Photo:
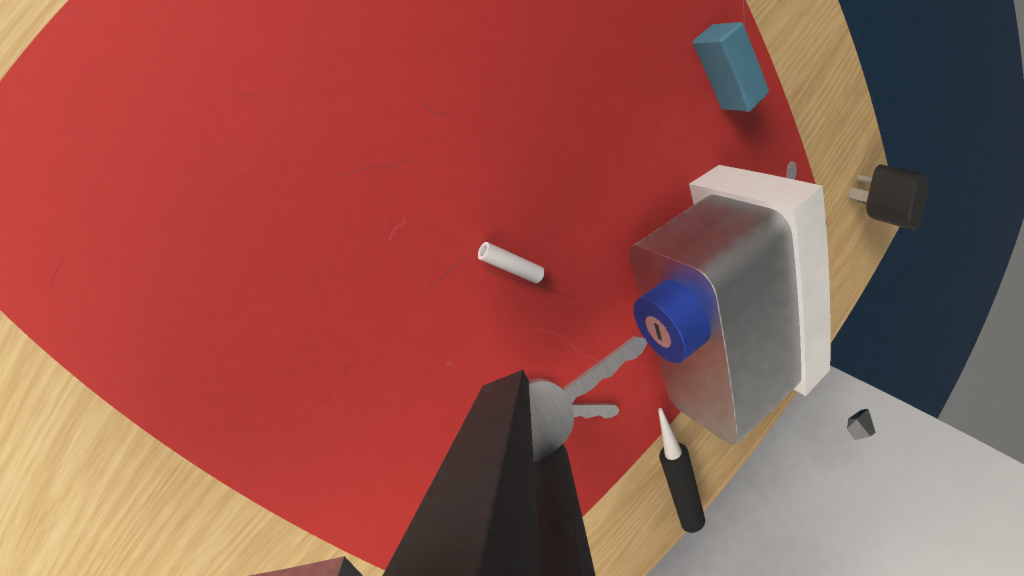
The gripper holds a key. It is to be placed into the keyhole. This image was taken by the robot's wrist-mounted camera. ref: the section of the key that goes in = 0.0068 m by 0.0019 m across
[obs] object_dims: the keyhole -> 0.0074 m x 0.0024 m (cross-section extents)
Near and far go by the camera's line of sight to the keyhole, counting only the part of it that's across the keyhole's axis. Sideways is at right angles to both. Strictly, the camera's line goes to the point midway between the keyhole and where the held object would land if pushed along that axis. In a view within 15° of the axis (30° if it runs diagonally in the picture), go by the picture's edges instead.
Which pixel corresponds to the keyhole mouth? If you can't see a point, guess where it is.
(658, 331)

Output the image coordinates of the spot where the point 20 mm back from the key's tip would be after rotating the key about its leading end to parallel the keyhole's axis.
(599, 373)

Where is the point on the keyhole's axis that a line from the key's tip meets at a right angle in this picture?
(645, 341)

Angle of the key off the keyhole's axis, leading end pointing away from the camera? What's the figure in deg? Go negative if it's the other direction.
0

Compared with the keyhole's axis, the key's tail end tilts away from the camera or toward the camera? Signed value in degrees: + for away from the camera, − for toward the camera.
0

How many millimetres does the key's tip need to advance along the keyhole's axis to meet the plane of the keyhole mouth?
6 mm

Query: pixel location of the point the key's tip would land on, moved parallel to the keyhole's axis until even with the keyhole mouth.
(657, 330)

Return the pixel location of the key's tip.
(644, 340)

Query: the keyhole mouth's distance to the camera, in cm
18.7 cm

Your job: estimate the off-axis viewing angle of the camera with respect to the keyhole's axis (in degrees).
65

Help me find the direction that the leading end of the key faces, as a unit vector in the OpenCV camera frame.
[0.81, -0.52, 0.27]

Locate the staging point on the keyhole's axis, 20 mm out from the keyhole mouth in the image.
(614, 364)

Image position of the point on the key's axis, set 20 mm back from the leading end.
(599, 373)
